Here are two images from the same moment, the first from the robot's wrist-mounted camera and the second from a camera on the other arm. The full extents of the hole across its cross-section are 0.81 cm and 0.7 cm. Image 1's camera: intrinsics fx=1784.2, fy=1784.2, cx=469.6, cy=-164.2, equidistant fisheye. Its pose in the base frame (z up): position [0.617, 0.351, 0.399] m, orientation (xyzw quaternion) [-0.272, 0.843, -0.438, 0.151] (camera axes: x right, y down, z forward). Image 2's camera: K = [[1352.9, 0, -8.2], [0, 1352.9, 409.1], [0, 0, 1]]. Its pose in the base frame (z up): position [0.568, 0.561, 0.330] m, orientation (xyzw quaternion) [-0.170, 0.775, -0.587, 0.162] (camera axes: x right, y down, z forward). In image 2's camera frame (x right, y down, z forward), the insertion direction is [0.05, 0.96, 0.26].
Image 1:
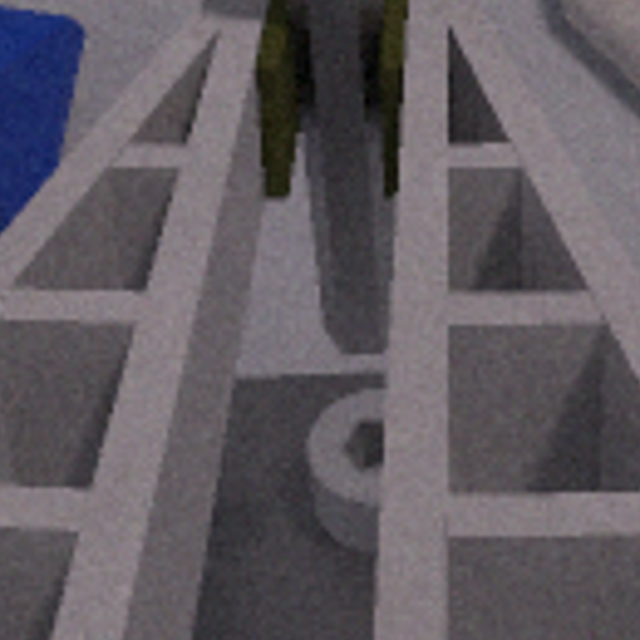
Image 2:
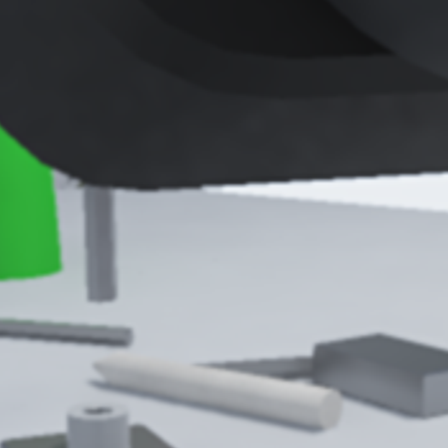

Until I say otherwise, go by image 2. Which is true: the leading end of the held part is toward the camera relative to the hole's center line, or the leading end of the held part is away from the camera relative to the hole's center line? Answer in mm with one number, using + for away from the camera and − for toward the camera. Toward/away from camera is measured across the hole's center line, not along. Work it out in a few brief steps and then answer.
Image 2: lower end at (102, 300), hole at (97, 410)
Image 1: lower end at (364, 330), hole at (379, 445)
Let g be the gap along the axis, d the offset away from image 2's camera, and s the offset to the right in image 2
s ≈ 2.0 mm
In image 2 it looks 25.5 mm out along the axis: 0.96 g + 0.26 d = 25.5
In image 1 it looks 10.6 mm out along the axis: 0.59 g + 0.76 d - 0.27 s = 10.6
Solving: g = 28.6 mm, d = -7.6 mm
Final answer: -7.6
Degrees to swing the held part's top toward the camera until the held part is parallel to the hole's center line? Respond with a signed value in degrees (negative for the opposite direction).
0
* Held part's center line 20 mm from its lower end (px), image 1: (350, 178)
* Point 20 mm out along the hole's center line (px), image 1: (368, 326)
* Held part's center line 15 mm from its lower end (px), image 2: (100, 236)
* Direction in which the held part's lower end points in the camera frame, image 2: [0.05, 0.96, 0.26]
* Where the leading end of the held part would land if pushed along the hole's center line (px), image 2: (106, 417)
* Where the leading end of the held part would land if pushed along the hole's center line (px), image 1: (380, 501)
